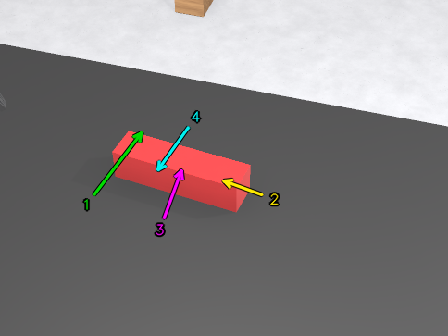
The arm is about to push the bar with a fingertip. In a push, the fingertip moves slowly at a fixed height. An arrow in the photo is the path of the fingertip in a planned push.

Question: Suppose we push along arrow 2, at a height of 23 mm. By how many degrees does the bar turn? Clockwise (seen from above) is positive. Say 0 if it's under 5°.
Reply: 0
